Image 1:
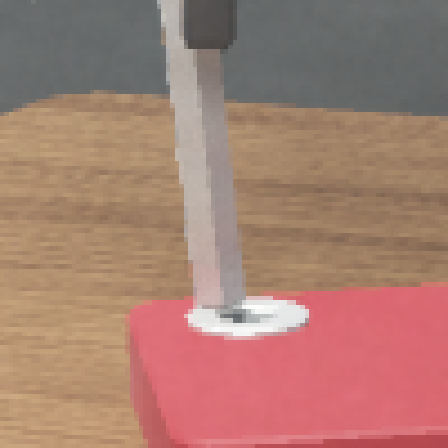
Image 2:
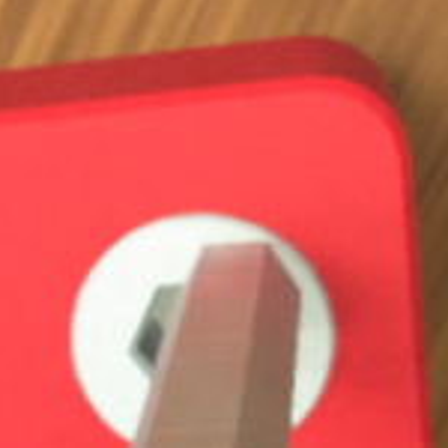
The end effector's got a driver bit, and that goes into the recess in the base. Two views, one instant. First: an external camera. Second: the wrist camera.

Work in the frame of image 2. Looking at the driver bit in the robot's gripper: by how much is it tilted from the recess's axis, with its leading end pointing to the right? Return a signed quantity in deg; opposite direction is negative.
+3.1
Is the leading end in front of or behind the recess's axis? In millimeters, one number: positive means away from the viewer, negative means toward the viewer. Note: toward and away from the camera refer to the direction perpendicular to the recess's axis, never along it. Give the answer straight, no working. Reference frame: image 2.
-4.3
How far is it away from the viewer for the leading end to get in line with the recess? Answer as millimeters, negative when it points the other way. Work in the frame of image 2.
+4.3
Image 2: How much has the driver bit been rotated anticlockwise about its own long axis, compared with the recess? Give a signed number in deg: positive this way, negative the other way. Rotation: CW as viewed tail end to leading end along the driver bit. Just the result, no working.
-1.6
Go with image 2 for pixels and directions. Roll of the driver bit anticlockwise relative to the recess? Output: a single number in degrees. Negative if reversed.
-1.6
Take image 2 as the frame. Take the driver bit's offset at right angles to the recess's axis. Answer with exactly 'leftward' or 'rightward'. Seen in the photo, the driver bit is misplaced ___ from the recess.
rightward
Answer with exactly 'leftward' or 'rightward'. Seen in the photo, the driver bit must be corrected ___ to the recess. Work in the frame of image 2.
leftward
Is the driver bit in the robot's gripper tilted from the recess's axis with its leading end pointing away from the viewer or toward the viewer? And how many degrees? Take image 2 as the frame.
4.0° away
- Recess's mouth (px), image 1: [248, 313]
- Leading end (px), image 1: [220, 301]
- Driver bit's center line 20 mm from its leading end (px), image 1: [206, 178]
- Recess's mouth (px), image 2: [202, 344]
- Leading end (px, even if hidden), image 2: [238, 294]
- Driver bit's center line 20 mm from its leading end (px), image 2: [222, 378]
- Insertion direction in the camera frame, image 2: [0.05, -0.39, 0.92]
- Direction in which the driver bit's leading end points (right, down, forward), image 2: [0.11, -0.32, 0.94]
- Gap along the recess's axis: 1.4 mm
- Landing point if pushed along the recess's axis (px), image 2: [238, 287]
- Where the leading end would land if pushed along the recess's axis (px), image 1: [220, 310]
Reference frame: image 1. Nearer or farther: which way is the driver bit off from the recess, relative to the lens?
Farther
